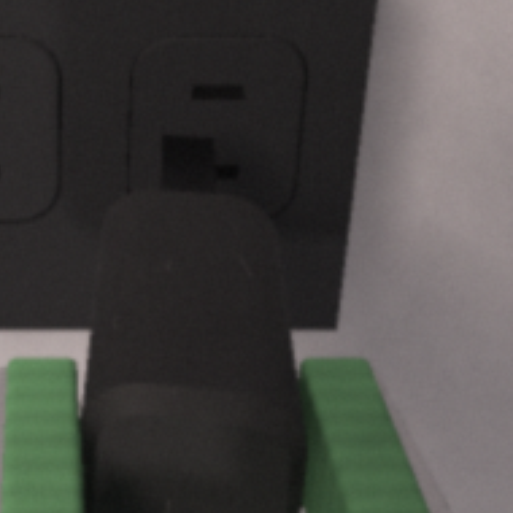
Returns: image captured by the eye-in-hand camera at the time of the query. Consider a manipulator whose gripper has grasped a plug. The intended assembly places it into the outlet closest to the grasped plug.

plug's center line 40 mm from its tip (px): (188, 460)
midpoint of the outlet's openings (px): (215, 133)
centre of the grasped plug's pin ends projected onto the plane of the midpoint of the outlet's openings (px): (174, 136)
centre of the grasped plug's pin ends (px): (185, 182)
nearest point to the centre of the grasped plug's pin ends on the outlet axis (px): (229, 178)
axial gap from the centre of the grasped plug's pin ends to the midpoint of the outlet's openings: 10.2 mm
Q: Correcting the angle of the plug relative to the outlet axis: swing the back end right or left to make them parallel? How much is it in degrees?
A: right, 7 deg
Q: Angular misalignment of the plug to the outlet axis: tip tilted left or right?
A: right
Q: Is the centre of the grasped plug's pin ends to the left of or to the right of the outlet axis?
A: left
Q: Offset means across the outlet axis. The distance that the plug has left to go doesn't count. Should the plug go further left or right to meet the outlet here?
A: right
